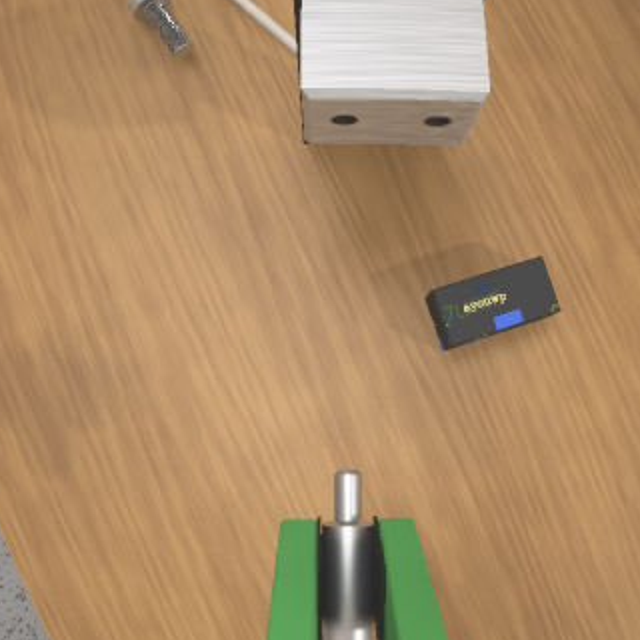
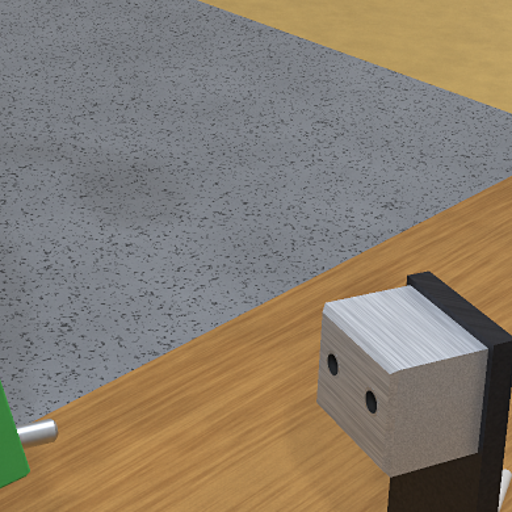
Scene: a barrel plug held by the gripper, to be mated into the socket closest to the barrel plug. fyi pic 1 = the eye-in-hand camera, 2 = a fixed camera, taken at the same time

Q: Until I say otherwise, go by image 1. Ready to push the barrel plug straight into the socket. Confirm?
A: Yes. It's lined up and straight, so guide it straight in.
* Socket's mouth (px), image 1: [344, 119]
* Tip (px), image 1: [347, 469]
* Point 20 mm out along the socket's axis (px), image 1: [345, 208]
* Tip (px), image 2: [55, 429]
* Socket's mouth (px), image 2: [332, 364]
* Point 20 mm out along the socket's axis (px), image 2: [263, 380]
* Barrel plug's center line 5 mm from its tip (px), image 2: [34, 434]
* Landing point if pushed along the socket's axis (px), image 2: [332, 364]
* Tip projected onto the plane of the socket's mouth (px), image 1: [344, 120]
